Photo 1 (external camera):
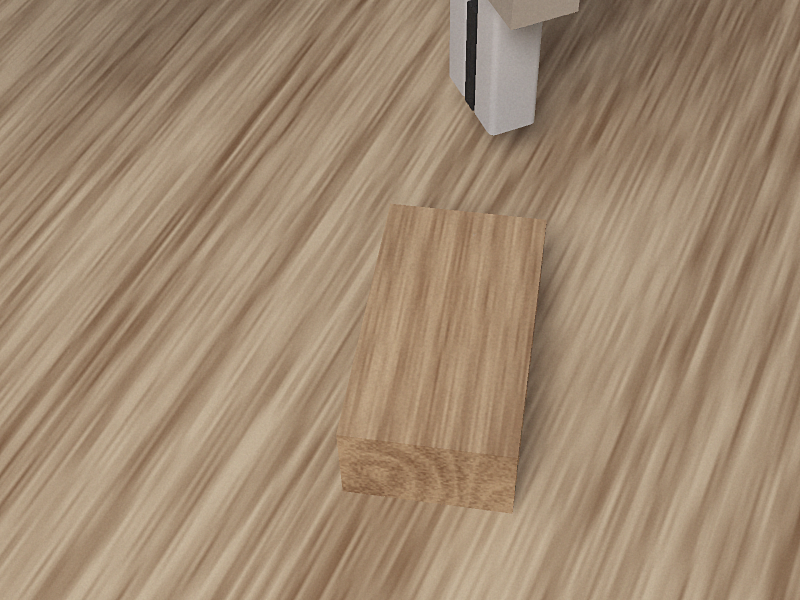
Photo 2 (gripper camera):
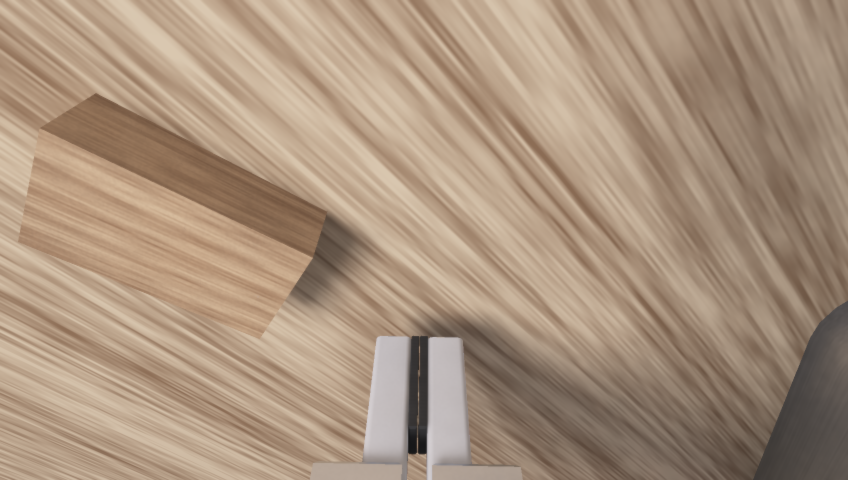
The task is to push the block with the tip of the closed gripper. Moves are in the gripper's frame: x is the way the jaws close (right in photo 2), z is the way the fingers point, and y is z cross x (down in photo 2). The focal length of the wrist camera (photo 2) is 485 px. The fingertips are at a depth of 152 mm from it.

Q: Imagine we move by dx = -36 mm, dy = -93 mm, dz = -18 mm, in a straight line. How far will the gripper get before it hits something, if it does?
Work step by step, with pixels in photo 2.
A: Path of the gripper's tip: (419, 348) to (213, 58)
Height above the table: 17 mm to 35 mm
Nothing is in the way.
Answer: All the way

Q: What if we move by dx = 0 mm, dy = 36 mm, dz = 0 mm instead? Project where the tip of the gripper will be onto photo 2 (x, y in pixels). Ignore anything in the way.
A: (418, 416)

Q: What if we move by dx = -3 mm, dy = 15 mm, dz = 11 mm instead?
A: (410, 352)

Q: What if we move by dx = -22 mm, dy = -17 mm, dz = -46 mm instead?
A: (316, 455)

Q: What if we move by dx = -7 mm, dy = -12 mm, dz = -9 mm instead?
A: (395, 344)
